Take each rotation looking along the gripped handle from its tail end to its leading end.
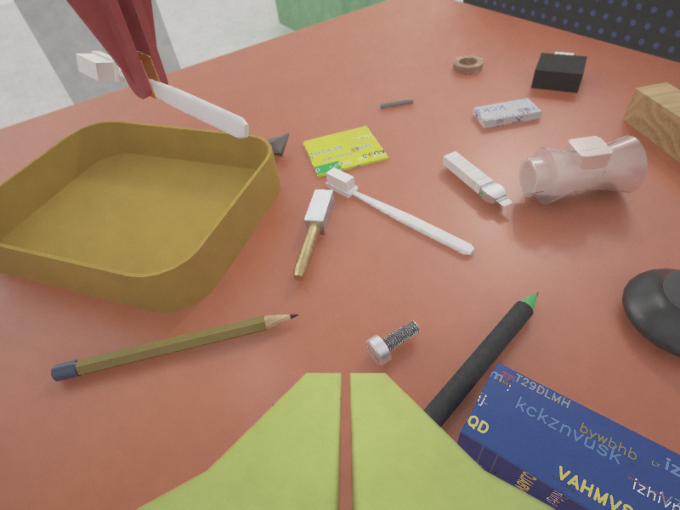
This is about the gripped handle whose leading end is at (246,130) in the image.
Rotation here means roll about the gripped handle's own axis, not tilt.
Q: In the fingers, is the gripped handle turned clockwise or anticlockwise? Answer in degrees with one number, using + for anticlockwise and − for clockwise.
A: 19

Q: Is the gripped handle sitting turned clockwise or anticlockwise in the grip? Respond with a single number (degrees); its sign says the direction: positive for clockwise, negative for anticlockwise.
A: -19

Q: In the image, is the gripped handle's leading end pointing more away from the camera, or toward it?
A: toward
